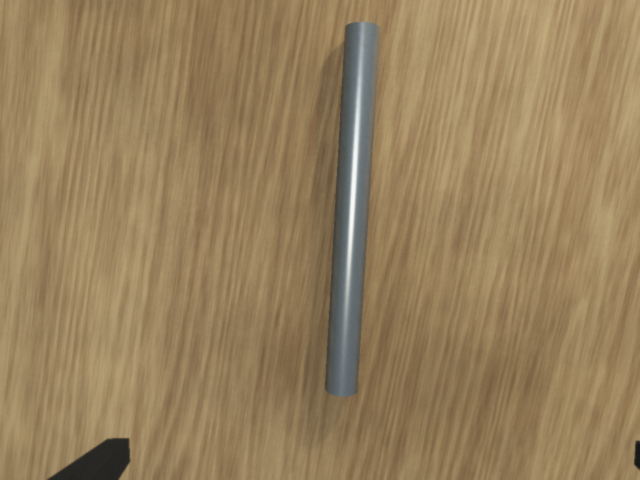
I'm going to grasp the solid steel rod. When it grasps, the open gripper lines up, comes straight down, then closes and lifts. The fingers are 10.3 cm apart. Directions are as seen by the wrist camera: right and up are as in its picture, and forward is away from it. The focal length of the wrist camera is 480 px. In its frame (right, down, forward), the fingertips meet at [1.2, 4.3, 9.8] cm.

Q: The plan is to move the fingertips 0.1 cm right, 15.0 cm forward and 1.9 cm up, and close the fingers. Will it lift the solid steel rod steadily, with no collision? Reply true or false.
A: true
